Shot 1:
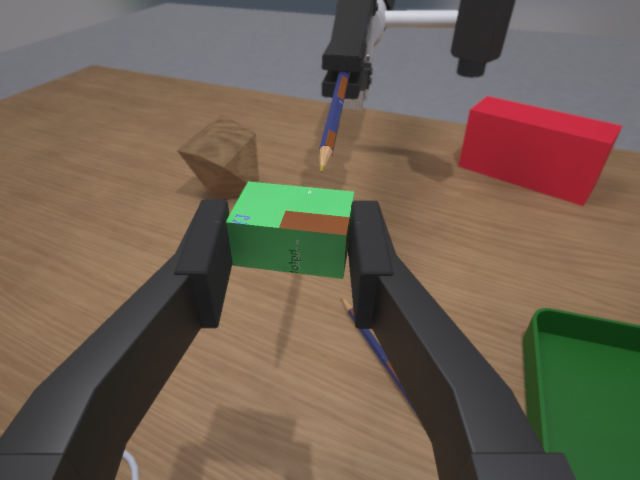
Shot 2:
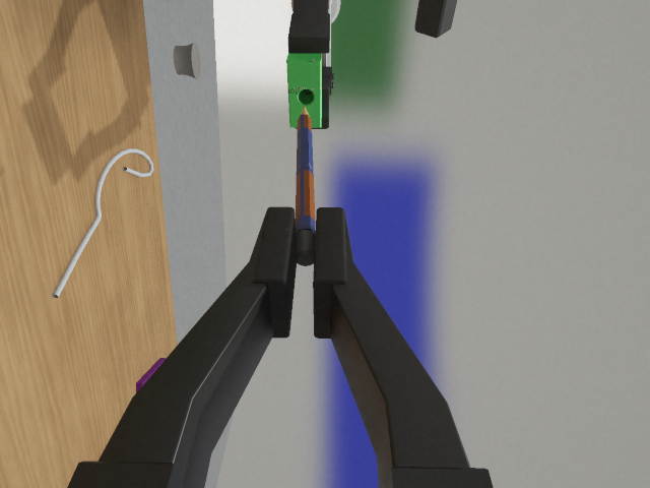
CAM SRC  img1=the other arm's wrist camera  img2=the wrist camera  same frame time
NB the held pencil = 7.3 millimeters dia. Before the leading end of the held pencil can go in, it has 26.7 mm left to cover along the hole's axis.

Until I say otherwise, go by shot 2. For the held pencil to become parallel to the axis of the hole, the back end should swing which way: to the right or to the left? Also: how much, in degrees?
Left, 3°
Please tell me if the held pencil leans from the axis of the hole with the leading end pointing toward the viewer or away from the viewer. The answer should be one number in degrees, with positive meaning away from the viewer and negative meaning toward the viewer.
-1
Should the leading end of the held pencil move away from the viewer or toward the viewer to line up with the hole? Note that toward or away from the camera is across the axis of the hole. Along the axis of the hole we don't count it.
Away
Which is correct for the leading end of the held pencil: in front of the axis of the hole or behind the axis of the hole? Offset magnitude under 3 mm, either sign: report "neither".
In front
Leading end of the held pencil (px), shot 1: (321,171)
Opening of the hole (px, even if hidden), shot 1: (299,205)
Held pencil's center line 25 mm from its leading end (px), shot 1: (327,143)
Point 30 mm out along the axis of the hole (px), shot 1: (312,168)
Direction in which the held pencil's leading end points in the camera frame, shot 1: [-0.14, 0.66, -0.74]
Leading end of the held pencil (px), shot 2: (304,106)
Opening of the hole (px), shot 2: (305,97)
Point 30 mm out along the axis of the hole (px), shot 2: (303,117)
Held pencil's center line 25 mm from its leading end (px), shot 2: (304,126)
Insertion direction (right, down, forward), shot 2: [0.02, -0.63, 0.78]
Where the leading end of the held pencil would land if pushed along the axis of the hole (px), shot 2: (306,89)
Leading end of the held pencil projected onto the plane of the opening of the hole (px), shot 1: (310,205)
